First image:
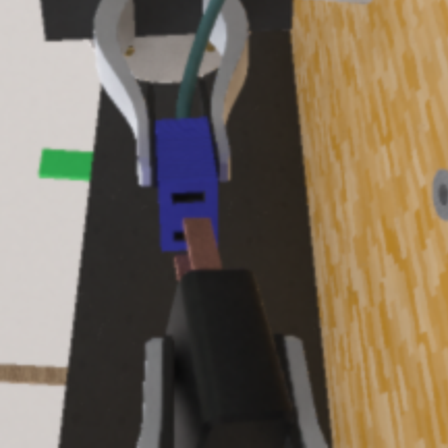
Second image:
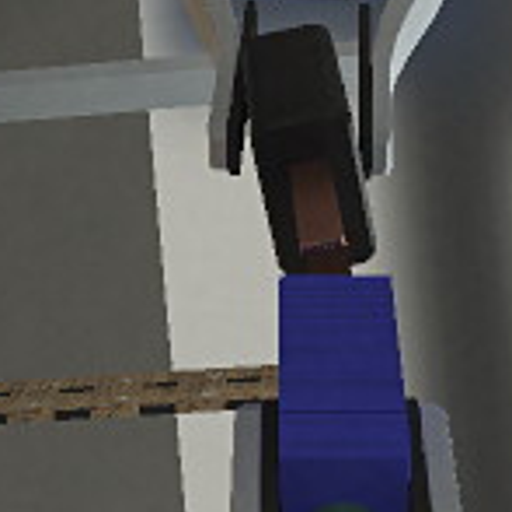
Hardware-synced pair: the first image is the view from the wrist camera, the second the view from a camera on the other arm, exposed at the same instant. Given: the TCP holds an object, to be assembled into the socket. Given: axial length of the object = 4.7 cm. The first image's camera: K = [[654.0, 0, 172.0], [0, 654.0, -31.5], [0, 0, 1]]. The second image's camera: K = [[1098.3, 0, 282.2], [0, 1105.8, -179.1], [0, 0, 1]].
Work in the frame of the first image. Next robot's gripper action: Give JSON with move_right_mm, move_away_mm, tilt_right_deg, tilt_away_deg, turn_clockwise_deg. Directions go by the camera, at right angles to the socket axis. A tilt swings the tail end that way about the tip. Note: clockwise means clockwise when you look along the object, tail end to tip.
{"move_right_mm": -0.2, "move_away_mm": 1.7, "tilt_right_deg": -5, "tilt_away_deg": -5, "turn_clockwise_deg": -10}
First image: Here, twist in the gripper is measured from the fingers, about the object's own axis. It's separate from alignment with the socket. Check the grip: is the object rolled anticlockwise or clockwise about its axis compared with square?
Clockwise
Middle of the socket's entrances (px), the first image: (188, 217)
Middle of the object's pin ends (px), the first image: (191, 237)
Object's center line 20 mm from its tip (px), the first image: (207, 316)
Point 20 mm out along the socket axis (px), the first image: (195, 285)
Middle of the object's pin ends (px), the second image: (331, 283)
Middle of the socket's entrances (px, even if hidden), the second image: (334, 339)
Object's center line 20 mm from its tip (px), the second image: (314, 193)
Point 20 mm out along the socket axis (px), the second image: (328, 230)
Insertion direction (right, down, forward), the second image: [0.00, 0.39, -0.92]
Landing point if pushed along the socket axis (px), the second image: (333, 330)
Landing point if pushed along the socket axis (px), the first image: (189, 212)
